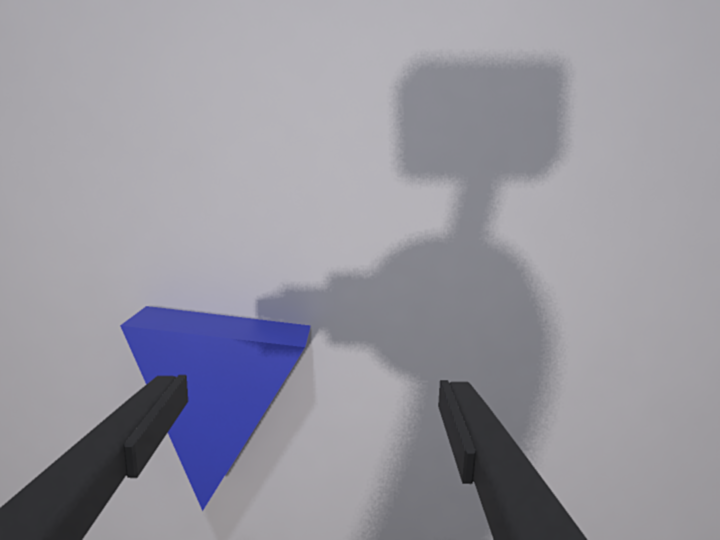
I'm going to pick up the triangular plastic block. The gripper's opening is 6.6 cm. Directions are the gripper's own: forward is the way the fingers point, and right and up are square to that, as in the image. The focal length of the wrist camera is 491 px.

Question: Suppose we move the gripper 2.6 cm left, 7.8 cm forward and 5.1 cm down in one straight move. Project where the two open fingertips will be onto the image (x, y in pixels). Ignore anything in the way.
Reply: (195, 409) and (344, 412)

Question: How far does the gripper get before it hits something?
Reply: About 5.6 cm

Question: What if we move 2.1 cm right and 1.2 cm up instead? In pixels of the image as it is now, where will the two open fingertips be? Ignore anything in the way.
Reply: (268, 348) and (523, 353)

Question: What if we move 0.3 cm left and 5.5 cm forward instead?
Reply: (228, 317) and (406, 321)

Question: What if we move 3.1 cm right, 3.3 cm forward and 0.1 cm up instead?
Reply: (317, 338) and (517, 342)

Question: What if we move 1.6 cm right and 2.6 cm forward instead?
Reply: (266, 350) and (475, 354)

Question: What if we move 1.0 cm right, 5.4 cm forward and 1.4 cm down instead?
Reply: (265, 353) and (439, 356)

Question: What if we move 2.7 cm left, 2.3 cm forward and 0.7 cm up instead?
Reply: (123, 329) and (340, 334)

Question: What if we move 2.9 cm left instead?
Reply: (79, 385) and (330, 390)
